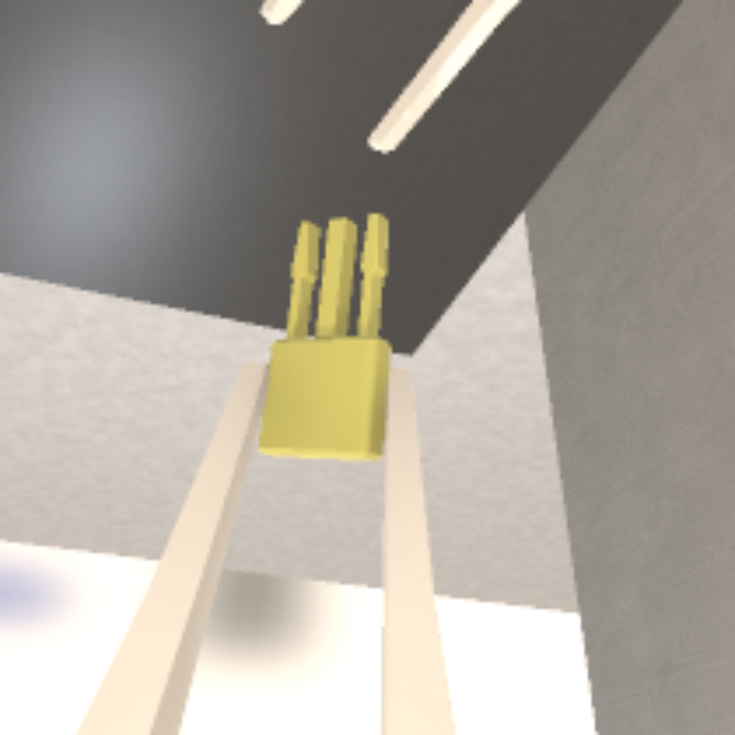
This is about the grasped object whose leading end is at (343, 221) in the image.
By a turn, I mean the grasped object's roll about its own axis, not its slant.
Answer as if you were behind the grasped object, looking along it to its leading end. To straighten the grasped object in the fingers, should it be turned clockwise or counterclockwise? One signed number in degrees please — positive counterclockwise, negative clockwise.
-30
